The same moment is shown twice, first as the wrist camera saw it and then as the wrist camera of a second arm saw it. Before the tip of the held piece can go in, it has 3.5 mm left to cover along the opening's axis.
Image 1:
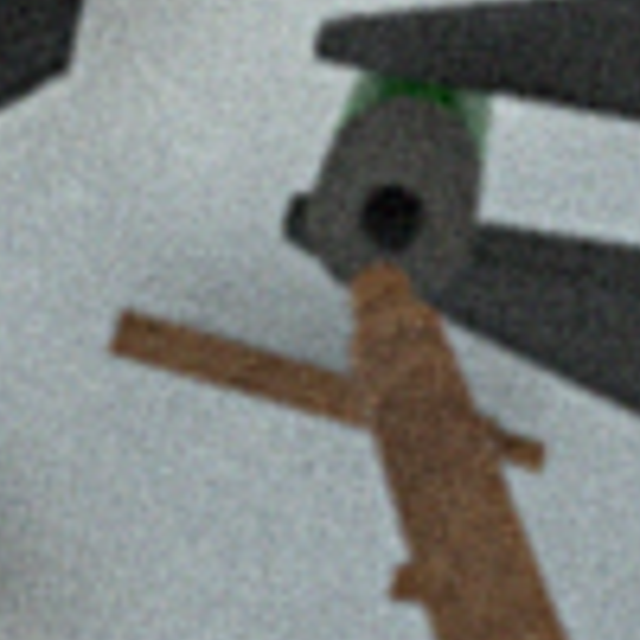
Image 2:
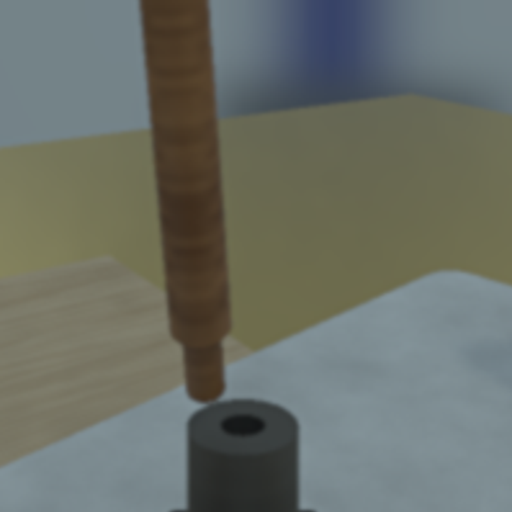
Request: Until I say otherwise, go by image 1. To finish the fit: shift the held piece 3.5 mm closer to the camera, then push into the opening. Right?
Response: Not yet. Tilt the held piece's back end 16 deg left and 2 deg closer to the camera, pivoting on its tip. Then make that move, and push it straight in.
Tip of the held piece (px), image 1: [378, 292]
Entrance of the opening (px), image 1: [391, 217]
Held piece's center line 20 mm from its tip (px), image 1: [438, 463]
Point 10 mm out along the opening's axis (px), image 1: [376, 274]
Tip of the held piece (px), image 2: [206, 389]
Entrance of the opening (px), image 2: [242, 425]
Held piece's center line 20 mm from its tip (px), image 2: [190, 204]
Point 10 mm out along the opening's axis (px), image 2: [242, 321]
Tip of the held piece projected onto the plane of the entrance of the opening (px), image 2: [206, 425]
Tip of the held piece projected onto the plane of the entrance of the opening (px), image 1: [383, 272]
